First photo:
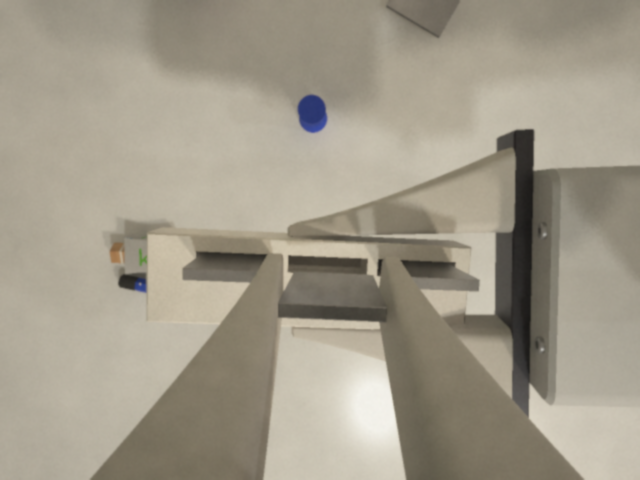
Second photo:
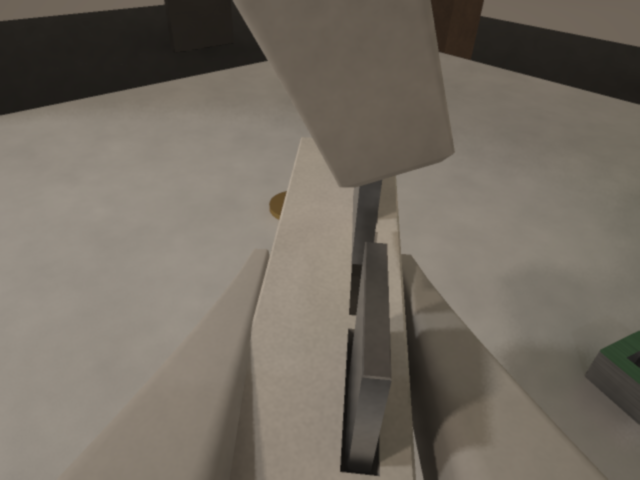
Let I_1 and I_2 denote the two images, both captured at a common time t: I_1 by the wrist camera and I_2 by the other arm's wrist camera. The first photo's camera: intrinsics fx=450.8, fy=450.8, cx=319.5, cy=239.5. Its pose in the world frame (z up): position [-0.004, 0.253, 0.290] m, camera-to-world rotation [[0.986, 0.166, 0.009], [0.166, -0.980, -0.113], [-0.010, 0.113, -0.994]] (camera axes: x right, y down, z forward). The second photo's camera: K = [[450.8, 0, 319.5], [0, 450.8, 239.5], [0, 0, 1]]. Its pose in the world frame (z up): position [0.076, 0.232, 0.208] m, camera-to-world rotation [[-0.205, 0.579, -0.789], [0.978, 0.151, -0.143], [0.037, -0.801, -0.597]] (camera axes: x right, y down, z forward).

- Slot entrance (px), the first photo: [327, 265]
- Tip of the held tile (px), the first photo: [333, 278]
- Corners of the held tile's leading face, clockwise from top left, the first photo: [293, 271], [373, 274], [372, 285], [293, 282]
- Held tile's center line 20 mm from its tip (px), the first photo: [332, 294]
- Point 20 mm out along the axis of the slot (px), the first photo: [333, 278]
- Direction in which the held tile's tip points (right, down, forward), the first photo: [0.04, -0.11, 0.99]
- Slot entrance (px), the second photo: [364, 269]
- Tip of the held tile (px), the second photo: [360, 228]
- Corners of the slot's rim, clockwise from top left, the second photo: [353, 230], [377, 232], [378, 317], [348, 315]
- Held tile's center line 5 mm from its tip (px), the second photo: [363, 206]
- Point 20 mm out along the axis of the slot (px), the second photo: [374, 191]
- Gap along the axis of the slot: 11.9 mm
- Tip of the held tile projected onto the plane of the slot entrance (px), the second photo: [356, 271]
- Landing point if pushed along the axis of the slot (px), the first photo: [330, 271]
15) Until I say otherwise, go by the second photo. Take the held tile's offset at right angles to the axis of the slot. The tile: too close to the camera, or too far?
Too close
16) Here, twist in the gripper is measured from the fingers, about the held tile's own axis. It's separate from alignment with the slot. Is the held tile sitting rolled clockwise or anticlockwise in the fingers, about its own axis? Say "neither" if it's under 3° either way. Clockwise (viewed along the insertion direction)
neither
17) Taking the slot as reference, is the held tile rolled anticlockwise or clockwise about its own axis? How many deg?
1° anticlockwise
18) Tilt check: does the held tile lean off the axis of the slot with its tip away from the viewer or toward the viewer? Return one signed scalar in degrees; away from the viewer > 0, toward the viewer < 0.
-5
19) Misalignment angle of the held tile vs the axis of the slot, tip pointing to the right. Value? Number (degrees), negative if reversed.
0
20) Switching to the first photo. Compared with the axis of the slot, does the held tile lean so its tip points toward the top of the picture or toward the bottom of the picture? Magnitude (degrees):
1° down
